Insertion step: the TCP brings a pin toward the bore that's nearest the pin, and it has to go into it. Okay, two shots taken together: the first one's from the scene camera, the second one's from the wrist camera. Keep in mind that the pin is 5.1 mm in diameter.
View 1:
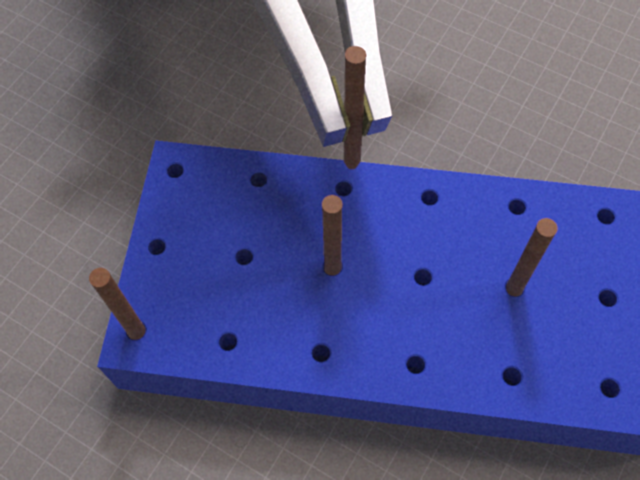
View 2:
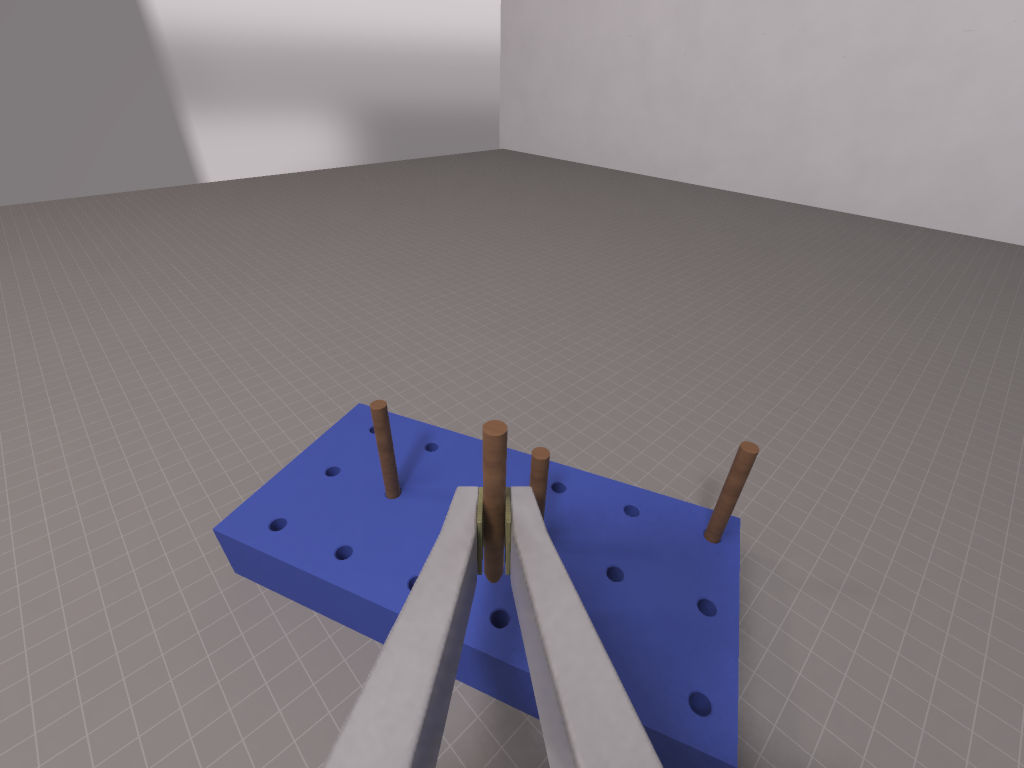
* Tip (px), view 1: (351, 164)
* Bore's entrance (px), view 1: (343, 188)
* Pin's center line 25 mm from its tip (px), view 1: (353, 116)
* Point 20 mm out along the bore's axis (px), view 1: (344, 154)
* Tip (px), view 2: (493, 577)
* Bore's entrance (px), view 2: (500, 618)
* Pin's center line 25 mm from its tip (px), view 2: (494, 513)
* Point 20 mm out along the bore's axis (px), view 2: (500, 575)
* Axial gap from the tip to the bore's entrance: 1.6 cm
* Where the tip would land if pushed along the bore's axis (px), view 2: (493, 611)
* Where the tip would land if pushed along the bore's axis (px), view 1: (350, 191)
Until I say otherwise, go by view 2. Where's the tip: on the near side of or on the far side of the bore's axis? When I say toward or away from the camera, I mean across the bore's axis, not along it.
Far side
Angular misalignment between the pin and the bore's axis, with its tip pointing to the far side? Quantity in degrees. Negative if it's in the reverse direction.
0
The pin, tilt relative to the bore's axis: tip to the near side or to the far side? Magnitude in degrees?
0°
